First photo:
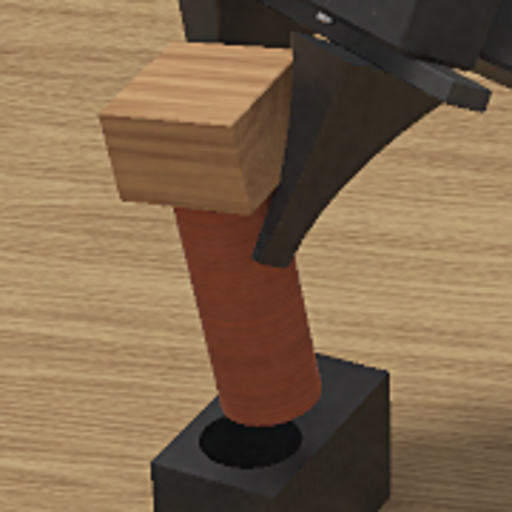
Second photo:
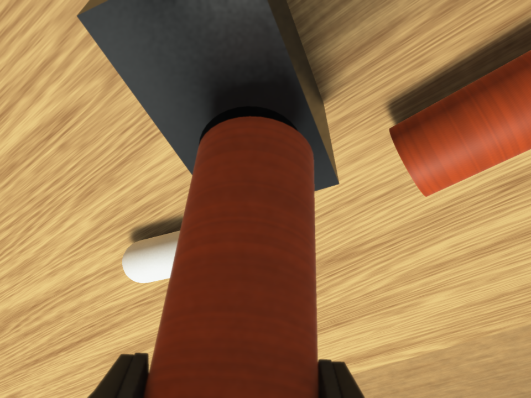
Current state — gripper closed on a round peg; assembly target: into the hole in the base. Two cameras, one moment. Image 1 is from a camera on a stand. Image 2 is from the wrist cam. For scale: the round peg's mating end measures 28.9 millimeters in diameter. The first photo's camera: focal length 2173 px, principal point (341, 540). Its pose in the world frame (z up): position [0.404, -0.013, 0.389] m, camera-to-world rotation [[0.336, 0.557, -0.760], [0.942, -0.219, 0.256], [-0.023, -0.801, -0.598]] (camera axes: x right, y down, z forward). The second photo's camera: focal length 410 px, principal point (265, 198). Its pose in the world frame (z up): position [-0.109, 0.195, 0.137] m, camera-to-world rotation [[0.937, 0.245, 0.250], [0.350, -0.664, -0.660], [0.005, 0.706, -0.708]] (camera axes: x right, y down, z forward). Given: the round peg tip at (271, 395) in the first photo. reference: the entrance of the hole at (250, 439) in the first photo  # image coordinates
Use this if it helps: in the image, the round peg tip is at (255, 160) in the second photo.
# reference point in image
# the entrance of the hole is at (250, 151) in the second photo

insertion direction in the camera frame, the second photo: [0.00, -0.71, 0.71]
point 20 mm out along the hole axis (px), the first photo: (247, 379)
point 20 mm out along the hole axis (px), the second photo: (249, 201)
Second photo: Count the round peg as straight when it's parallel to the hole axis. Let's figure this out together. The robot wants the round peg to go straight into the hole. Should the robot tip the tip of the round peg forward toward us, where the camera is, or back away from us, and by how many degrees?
Back away from us, 8 degrees.
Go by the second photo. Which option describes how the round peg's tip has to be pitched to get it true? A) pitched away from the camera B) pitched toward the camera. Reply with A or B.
A
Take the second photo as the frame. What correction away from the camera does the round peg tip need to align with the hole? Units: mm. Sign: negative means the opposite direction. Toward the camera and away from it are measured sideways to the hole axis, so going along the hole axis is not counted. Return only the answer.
+6.9
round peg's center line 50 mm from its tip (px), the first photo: (237, 242)
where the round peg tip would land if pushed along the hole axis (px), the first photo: (273, 432)
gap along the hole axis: 12.6 mm
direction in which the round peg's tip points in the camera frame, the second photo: [0.06, -0.79, 0.61]
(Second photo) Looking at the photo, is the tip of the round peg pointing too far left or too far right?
It's pointing too far right.
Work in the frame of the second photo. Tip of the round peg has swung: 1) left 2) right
2
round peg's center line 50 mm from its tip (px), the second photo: (235, 370)
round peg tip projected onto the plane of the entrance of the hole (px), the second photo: (256, 131)
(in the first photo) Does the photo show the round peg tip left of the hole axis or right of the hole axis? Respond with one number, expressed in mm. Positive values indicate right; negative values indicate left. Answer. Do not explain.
+6.4
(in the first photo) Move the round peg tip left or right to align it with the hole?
left
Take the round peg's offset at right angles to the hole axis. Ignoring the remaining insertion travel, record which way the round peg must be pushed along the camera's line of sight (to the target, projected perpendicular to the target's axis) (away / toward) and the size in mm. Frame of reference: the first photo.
Toward, 2.8 mm
